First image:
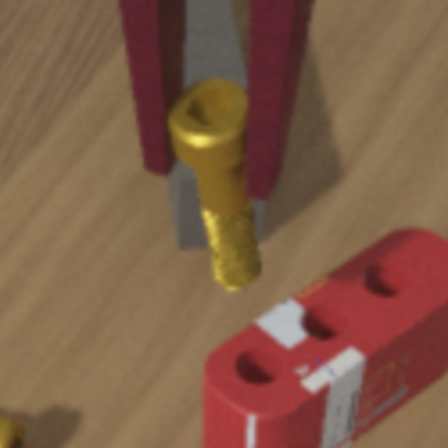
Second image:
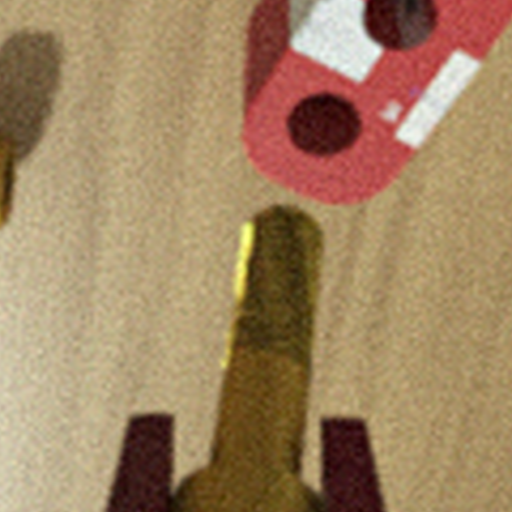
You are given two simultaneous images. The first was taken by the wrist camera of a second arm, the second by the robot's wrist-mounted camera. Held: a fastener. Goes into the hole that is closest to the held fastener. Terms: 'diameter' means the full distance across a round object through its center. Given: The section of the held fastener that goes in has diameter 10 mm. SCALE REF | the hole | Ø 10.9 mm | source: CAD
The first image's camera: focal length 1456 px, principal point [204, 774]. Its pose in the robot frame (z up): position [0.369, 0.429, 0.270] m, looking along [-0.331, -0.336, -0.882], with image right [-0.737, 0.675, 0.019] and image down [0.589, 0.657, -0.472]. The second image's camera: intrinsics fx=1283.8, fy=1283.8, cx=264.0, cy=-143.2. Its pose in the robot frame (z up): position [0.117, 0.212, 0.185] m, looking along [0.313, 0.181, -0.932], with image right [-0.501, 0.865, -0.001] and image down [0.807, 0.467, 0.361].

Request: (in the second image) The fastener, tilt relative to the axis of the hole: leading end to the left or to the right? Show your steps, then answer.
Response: Leading end at [285, 231]
30 mm back along its center line: [257, 450]
If it were straight, that would be at [289, 417]
The difference has a component of 34.9 px to the left
At about 9.7 px/mm, that's 34.9 / 9.7 = 3.6 mm
Its tail end leans asin(3.6 / 30) = 7° that way, so its leading end points to the right
Answer: Right
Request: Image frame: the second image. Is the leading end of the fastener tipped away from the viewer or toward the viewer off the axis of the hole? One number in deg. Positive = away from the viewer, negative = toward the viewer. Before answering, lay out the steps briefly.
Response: Leading end at [285, 231]
30 mm back along its center line: [257, 450]
If it were straight, that would be at [289, 417]
The difference has a component of 36.5 px away from the viewer
At about 7.48 px/mm, that's 36.5 / 7.48 = 4.9 mm
Its tail end leans asin(4.9 / 30) = 9° that way, so its leading end points toward the viewer
Answer: -9
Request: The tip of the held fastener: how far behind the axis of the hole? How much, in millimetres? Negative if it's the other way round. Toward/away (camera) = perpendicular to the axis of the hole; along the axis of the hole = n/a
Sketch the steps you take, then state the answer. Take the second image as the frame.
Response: The second image: leading end at [285, 231], hole at [324, 125]
The first image: leading end at [238, 271], hole at [258, 366]
Let g be the gap along the axis, d the offset away from the second image's camera, and s the offset to the right in the second image
s ≈ -5.8 mm
In the second image it looks 12.5 mm out along the axis: 0.55 g + 0.84 d + 0.02 s = 12.5
In the first image it looks 18.5 mm out along the axis: 0.69 g - 0.71 d - 0.13 s = 18.5
Solving: g = 24.6 mm, d = -1.1 mm
Answer: -1.1
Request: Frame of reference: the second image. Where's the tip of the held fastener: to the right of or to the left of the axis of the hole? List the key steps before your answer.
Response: Leading end at [285, 231], hole at [324, 125]
Gap along the axis ≈ 24.6 mm
Pushed straight in, it lands at [282, 121]
Its miss has a component of 41.0 px to the left
Scale that way ≈ 7.05 px/mm
Offset = 41.0 / 7.05 = 5.8 mm
Answer: Left
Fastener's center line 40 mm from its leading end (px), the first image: [212, 123]
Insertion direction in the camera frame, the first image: [-0.02, 0.47, 0.88]
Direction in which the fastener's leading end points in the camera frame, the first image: [0.14, 0.35, 0.93]
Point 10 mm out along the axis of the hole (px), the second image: [327, 166]
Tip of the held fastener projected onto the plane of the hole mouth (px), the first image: [234, 357]
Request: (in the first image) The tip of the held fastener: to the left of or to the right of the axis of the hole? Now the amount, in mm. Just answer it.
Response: Left, 5.5 mm
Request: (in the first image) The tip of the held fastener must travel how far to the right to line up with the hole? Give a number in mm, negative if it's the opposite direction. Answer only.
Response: 5.5
